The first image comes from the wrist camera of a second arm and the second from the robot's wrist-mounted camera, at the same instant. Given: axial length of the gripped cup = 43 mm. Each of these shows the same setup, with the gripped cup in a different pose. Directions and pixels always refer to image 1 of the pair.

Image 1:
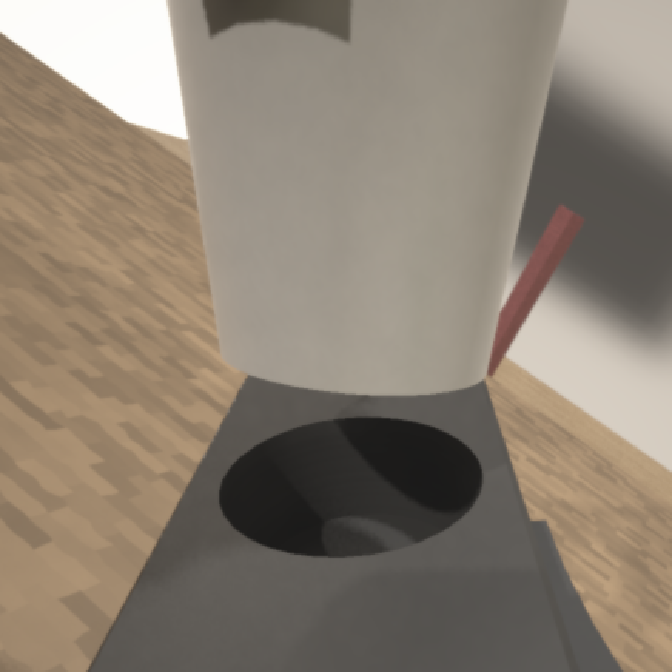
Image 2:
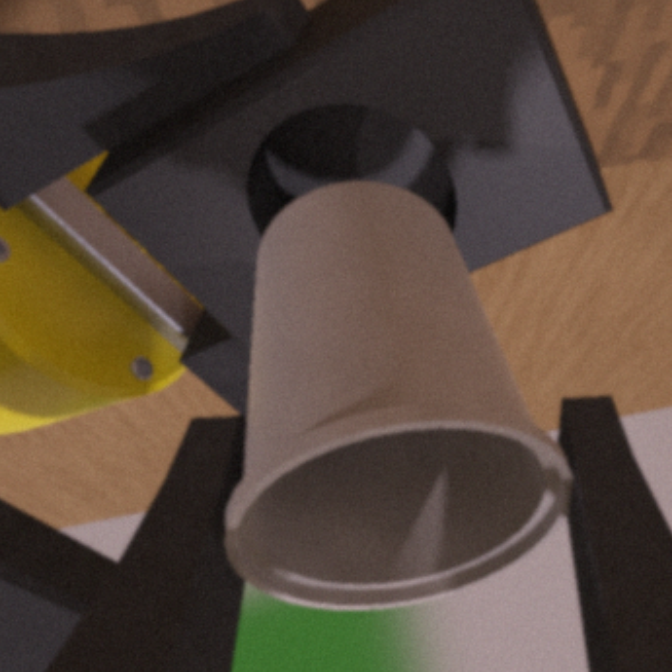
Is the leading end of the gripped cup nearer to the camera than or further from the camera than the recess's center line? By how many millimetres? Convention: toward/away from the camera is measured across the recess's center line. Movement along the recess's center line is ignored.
Further, 1 mm
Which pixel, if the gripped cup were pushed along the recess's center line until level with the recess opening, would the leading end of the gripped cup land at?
[368, 470]

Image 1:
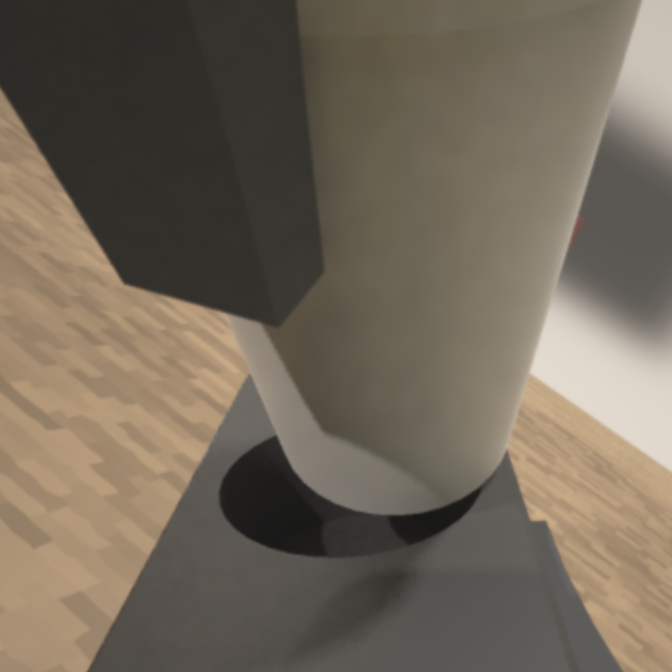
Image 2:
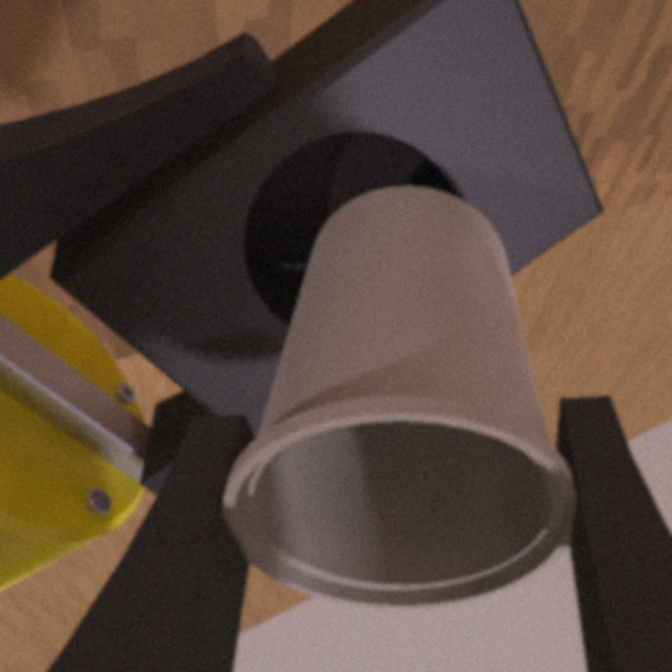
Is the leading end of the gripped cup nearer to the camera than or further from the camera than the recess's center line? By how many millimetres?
Further, 4 mm
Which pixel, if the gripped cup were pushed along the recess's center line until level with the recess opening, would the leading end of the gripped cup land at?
[398, 457]

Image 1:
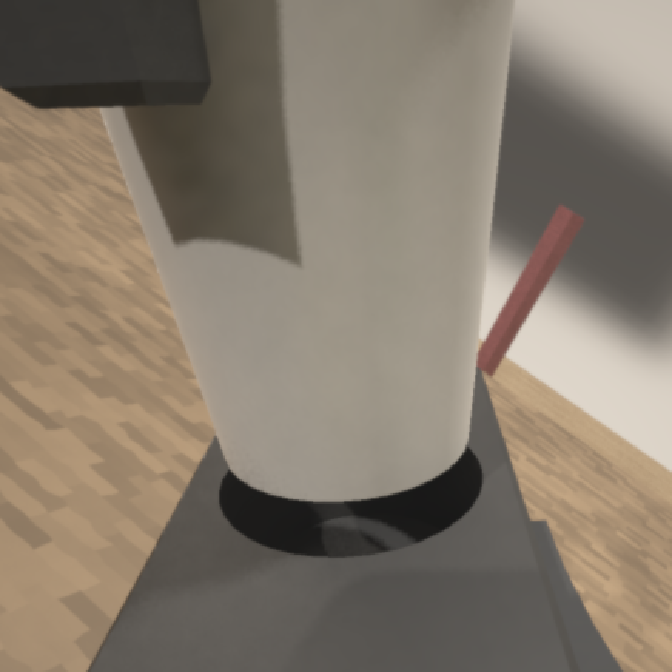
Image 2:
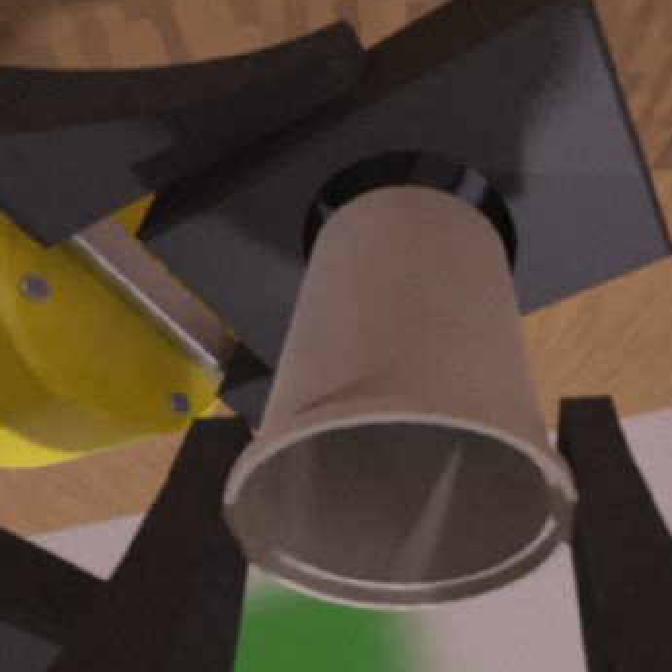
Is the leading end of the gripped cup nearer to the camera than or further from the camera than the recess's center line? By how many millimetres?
0 mm
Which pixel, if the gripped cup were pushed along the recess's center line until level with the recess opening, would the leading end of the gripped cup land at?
[352, 474]
